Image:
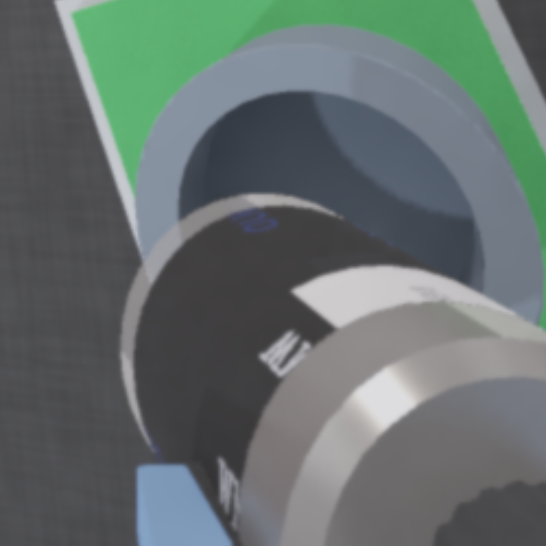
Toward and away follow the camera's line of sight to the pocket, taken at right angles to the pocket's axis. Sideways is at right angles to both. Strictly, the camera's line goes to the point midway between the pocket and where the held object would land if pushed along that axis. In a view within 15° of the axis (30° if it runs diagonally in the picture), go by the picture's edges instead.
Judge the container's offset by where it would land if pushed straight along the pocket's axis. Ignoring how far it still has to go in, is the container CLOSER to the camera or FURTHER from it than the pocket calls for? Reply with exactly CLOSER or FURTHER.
FURTHER

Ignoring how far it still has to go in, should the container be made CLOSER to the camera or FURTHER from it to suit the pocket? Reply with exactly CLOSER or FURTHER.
CLOSER

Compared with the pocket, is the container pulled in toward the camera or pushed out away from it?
Pushed out

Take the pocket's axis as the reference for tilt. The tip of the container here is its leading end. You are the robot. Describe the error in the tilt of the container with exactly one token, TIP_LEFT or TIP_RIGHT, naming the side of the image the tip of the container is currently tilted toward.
TIP_LEFT

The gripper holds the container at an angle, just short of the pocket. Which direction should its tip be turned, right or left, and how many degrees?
Right, 27 degrees

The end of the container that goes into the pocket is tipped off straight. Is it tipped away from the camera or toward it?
away

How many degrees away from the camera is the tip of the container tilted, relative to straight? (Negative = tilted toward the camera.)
11°

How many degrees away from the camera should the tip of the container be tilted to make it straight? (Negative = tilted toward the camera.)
-11°

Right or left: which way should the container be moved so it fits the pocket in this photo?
right

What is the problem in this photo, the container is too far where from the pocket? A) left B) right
A
